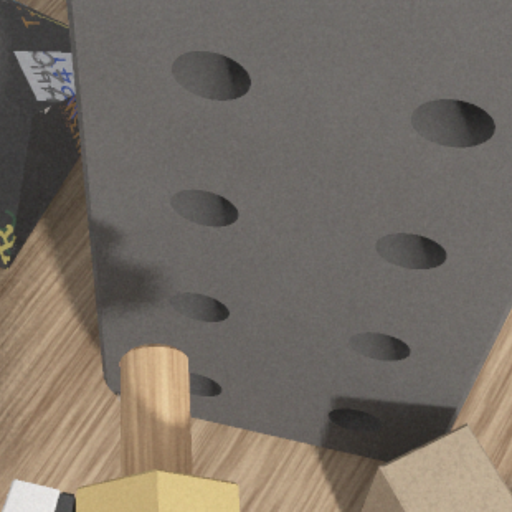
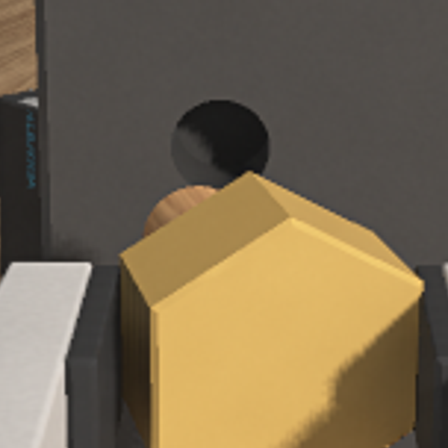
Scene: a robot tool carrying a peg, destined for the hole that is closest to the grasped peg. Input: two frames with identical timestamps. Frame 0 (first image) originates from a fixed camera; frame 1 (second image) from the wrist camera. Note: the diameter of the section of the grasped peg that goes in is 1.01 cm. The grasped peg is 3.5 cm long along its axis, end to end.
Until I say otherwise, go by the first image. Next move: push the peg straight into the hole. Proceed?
Not yet. Swing the peg's tail end 15° left and 3° away from the camera, pivoting on its tip. Move the peg 0.18 cm right and 0.12 cm towards the camera. Then slide it straight in.
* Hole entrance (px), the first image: (204, 208)
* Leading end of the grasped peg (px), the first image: (154, 355)
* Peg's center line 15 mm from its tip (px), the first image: (156, 453)
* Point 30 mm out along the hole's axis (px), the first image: (159, 382)
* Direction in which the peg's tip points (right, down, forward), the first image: [-0.03, -0.82, 0.57]
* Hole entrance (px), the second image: (220, 147)
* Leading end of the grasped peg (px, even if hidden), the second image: (192, 233)
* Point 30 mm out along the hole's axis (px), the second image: (210, 238)
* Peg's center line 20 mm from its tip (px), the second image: (243, 304)
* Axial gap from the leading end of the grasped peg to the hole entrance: 2.57 cm
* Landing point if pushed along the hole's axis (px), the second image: (203, 155)
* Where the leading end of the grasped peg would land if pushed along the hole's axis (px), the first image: (192, 209)

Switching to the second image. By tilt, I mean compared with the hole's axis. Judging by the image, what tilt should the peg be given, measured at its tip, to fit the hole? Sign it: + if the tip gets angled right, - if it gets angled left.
15°

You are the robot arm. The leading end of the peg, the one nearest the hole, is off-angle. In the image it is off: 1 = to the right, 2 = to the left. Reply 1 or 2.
2
